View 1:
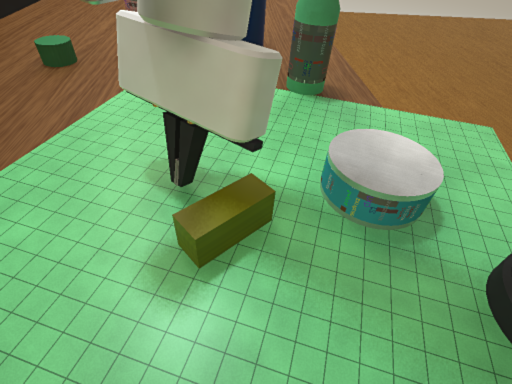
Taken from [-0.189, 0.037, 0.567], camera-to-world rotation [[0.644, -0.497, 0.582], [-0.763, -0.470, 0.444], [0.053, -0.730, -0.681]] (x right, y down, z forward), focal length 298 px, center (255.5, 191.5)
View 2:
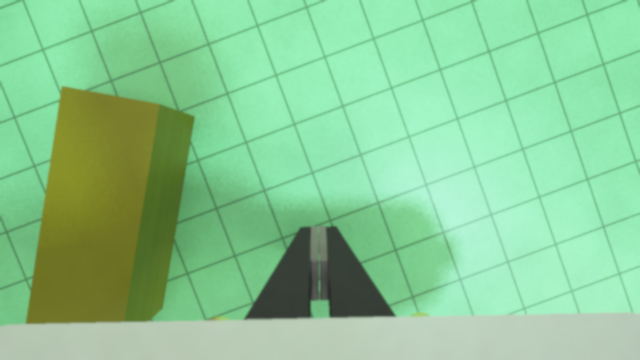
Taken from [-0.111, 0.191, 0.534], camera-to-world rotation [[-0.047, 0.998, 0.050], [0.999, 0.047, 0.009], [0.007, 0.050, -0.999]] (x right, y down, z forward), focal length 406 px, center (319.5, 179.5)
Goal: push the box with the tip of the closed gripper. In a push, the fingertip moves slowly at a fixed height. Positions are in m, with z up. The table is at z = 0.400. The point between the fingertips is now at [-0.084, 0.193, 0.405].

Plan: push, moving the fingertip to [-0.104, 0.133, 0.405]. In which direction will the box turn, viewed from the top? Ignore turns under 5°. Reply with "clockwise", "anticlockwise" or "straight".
anticlockwise

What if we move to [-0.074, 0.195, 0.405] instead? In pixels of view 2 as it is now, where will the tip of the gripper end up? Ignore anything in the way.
[324, 275]

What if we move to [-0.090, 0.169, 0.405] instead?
[245, 220]
